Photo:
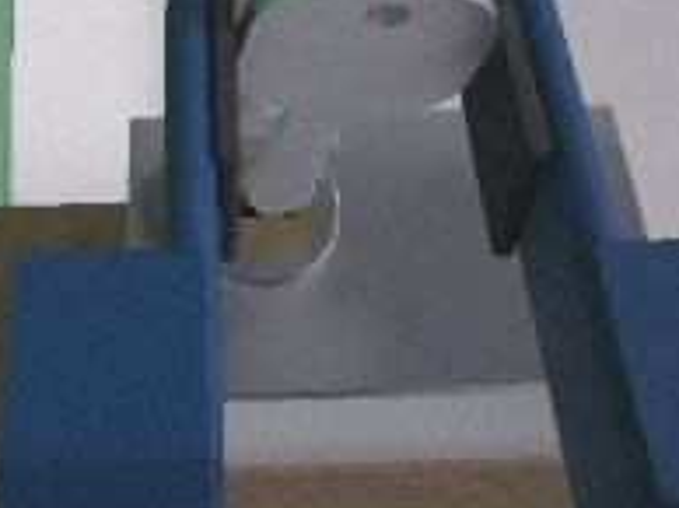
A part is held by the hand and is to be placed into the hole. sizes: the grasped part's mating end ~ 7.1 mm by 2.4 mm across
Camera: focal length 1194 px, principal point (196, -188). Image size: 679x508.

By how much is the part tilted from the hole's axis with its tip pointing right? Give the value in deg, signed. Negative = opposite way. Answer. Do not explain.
-11.1

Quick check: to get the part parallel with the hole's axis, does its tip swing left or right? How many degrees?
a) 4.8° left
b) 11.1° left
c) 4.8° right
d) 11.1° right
d

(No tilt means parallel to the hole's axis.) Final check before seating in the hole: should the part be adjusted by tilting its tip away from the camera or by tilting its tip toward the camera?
It should be adjusted by tilting its tip 2.2° away from the camera.

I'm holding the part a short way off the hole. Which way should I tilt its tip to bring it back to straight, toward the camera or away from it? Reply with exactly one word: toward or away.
away

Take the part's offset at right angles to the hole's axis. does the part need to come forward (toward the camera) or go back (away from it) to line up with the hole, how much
back, 2.0 mm

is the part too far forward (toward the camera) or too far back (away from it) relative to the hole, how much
too far forward, 2.0 mm

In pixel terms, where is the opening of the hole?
(262, 205)

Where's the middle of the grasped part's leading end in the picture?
(271, 205)

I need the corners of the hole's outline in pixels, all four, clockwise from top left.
(229, 194), (293, 192), (295, 216), (230, 218)

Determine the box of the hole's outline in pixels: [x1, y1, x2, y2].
[229, 192, 295, 218]

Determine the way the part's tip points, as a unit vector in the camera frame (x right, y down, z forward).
[-0.19, 0.66, 0.73]

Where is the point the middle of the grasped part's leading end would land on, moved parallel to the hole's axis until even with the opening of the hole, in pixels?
(269, 222)

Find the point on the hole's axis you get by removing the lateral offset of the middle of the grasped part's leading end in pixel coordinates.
(263, 188)

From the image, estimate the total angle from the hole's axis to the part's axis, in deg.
11.4
